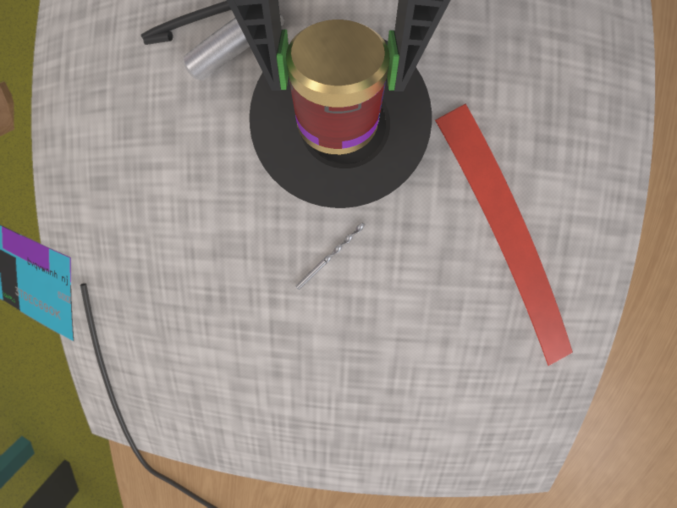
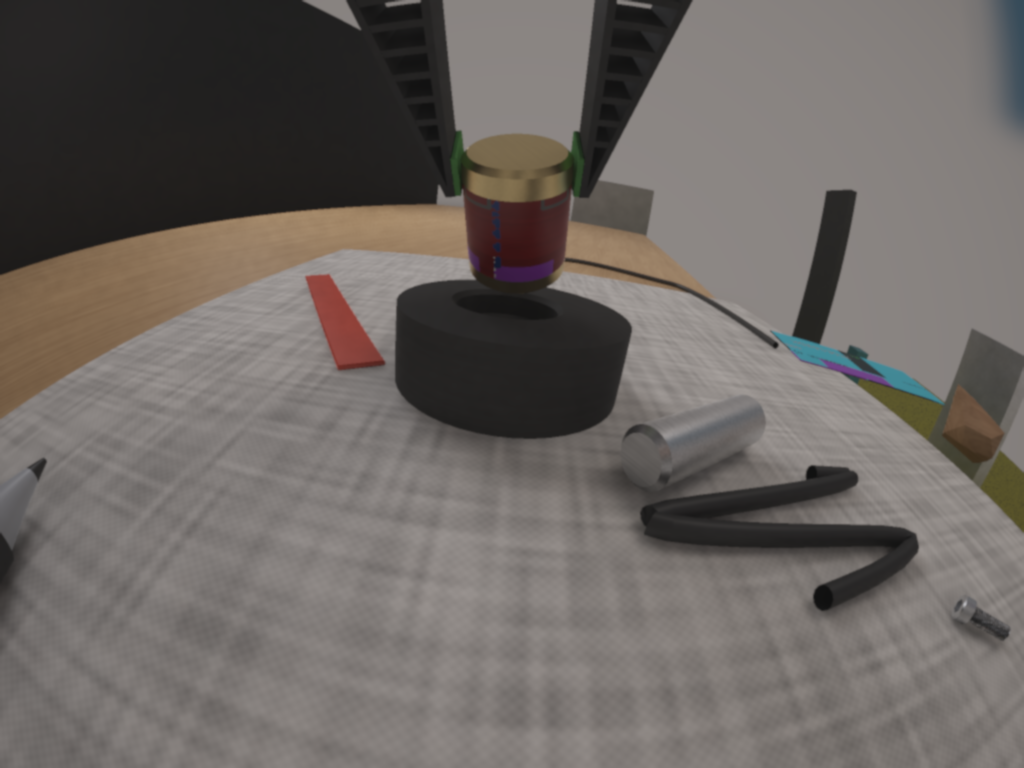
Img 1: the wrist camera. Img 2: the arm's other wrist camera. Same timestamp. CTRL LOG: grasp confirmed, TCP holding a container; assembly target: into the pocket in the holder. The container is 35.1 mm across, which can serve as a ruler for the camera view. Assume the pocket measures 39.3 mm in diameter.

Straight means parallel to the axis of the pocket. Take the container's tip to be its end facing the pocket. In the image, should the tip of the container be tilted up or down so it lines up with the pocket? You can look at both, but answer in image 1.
up
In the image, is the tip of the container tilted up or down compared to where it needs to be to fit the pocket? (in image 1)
down
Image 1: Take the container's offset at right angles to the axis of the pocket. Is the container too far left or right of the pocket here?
left
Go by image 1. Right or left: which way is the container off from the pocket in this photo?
It's off to the left.
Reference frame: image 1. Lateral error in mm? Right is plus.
-2 mm
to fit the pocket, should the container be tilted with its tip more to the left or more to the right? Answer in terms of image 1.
right
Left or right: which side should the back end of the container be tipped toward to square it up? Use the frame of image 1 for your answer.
Left
